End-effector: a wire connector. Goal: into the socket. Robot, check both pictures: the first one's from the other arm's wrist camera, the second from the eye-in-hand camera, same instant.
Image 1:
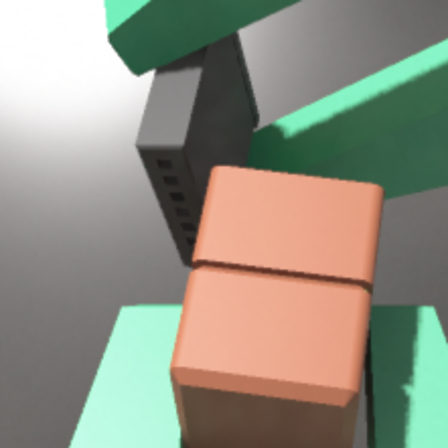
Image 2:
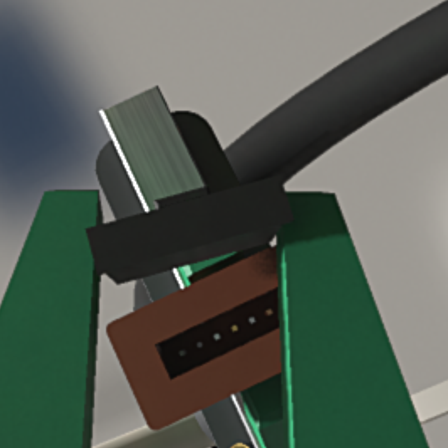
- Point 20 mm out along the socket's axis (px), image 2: (236, 326)
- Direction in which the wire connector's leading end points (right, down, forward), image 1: [-0.15, 0.84, -0.53]
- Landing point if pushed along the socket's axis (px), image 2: (190, 249)
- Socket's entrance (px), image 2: (234, 328)
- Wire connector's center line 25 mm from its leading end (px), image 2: (189, 224)
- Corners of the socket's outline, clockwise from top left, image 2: (154, 344), (297, 277), (314, 311), (170, 380)
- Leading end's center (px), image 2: (189, 246)
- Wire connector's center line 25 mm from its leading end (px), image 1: (220, 54)
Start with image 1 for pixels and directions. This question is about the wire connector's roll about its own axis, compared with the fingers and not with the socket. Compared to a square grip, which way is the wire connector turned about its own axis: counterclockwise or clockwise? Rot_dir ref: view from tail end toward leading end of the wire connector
Counterclockwise
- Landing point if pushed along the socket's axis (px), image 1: (175, 246)
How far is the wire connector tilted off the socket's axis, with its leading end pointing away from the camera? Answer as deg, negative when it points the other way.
-2
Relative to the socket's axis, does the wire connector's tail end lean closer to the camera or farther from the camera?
Farther
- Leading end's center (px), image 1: (182, 212)
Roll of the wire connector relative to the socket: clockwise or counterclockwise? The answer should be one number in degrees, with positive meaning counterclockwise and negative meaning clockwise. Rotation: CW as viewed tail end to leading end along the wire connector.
-9
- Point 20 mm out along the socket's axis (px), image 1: (318, 127)
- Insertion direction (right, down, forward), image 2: [0.03, 0.17, 0.99]
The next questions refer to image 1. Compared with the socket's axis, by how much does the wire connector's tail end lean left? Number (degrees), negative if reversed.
0
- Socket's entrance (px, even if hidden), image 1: (295, 266)
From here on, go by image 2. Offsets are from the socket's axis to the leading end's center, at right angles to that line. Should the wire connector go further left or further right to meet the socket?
right
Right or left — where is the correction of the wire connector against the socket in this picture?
Right
